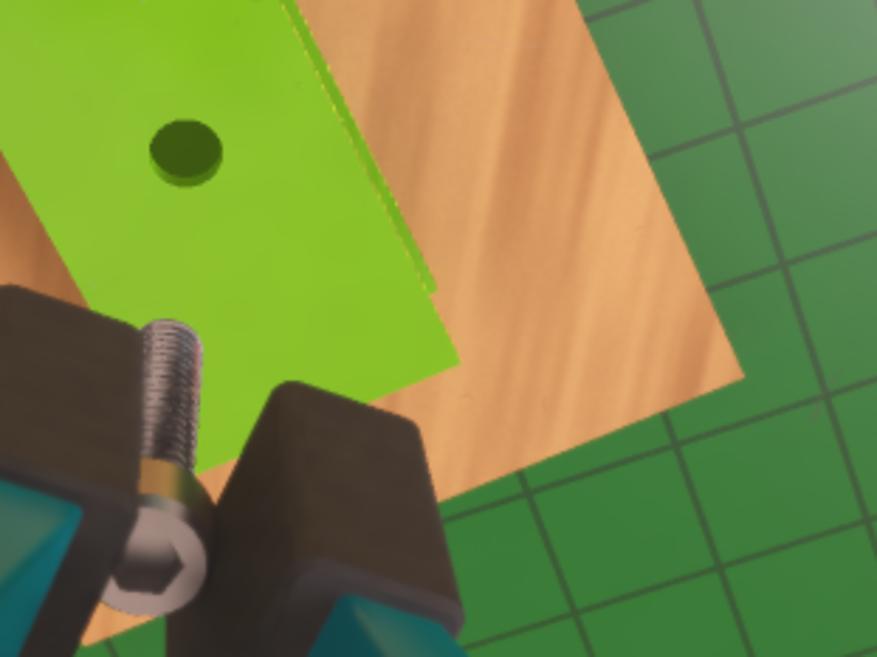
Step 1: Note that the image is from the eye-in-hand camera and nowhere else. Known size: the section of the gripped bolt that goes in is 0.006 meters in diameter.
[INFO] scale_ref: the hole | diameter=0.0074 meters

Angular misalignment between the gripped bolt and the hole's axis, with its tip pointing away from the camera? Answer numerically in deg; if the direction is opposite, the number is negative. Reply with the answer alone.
1
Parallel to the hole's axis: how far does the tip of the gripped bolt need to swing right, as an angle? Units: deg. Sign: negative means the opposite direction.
-3
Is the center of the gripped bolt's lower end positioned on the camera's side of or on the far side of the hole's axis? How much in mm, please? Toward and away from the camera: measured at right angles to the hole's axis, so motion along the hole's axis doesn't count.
far side, 2.0 mm
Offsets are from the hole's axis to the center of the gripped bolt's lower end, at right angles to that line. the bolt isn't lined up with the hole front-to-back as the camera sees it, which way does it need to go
forward, toward the camera
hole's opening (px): (185, 153)
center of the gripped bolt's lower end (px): (166, 349)
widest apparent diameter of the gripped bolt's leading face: 73 px
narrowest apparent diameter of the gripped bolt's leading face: 64 px
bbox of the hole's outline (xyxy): [148, 119, 222, 187]
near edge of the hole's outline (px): (185, 119)
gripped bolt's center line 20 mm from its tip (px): (148, 517)
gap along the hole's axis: 31.2 mm
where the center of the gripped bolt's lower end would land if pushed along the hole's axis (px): (168, 171)
